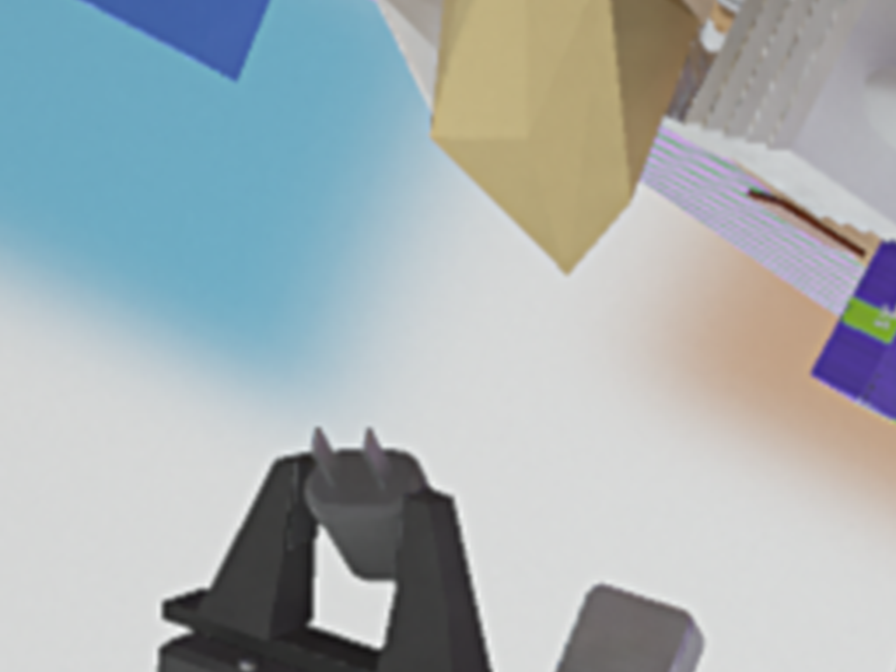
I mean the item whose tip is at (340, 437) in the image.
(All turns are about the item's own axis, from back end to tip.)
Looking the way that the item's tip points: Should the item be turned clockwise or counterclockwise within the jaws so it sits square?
Counterclockwise
